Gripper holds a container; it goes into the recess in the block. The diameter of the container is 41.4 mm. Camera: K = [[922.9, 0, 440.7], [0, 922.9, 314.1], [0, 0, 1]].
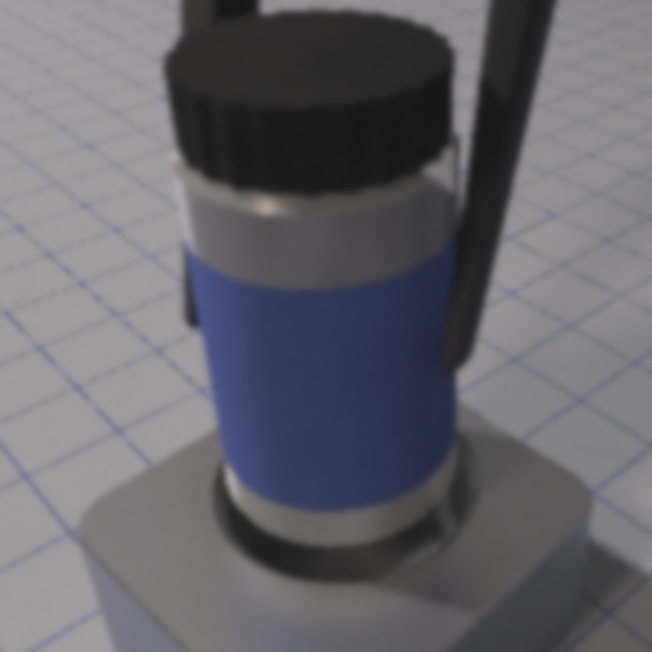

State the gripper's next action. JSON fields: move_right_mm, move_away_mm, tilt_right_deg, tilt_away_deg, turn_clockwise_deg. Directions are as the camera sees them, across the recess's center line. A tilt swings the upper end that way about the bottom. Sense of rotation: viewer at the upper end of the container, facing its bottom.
{"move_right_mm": 0.7, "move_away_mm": 1.2, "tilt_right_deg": 0, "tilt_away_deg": 0, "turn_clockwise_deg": 0}
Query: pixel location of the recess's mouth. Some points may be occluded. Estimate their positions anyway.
[347, 477]
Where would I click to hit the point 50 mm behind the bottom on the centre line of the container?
[324, 228]
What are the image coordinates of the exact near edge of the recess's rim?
[355, 574]
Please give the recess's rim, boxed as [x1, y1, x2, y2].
[223, 398, 469, 575]
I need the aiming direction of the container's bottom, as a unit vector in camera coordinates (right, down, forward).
[0.00, 0.82, 0.57]
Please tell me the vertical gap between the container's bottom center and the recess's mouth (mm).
4.3 mm
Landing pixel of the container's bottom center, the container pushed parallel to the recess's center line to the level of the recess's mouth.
[344, 482]
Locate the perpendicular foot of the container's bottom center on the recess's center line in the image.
[346, 460]
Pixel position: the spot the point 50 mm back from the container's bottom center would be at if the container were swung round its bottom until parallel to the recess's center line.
[324, 228]
